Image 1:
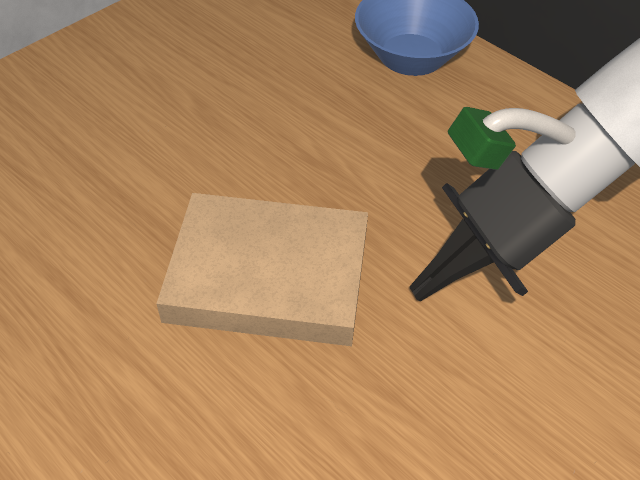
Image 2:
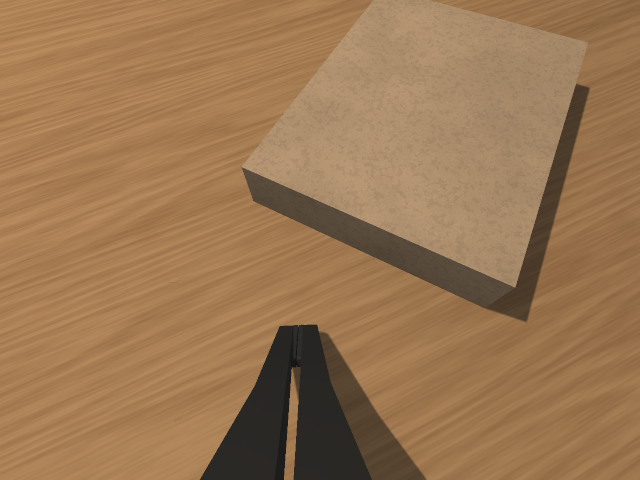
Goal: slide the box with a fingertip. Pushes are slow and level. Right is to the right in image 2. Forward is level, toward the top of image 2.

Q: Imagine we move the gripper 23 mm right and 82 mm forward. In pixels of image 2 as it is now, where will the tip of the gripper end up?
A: (348, 165)

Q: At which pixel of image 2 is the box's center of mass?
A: (424, 119)

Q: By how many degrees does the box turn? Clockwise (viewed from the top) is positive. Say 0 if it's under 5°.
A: 10

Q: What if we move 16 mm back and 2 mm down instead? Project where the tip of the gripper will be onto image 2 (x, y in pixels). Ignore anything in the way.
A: (298, 370)

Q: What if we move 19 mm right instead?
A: (346, 328)

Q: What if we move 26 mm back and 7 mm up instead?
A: (295, 399)
